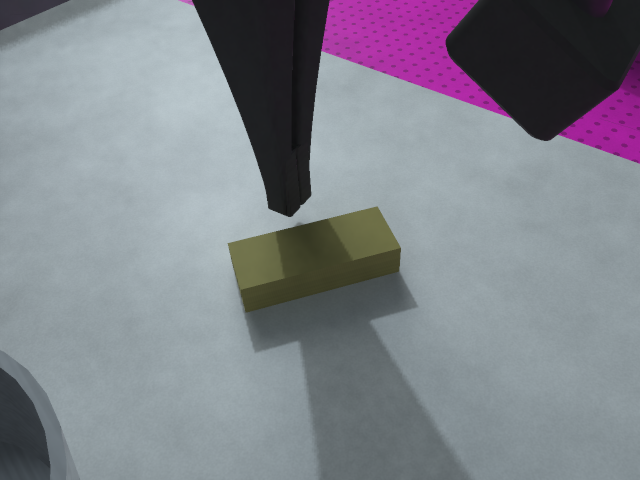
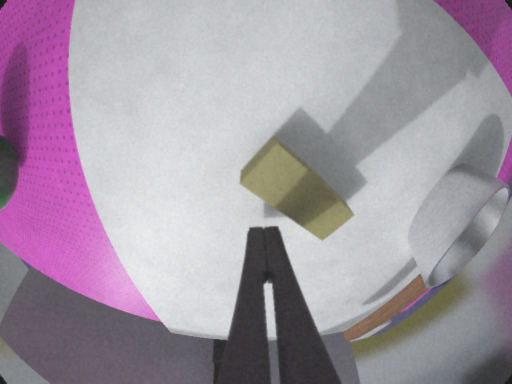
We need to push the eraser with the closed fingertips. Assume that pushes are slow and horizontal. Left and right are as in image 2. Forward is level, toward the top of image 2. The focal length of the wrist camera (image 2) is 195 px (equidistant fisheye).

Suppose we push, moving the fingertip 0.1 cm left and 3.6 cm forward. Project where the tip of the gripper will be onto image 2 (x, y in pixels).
(263, 175)

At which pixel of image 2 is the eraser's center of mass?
(302, 194)

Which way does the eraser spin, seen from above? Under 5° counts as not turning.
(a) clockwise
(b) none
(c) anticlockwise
a

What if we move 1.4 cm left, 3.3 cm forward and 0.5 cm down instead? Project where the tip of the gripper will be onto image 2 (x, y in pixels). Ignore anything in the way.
(235, 177)
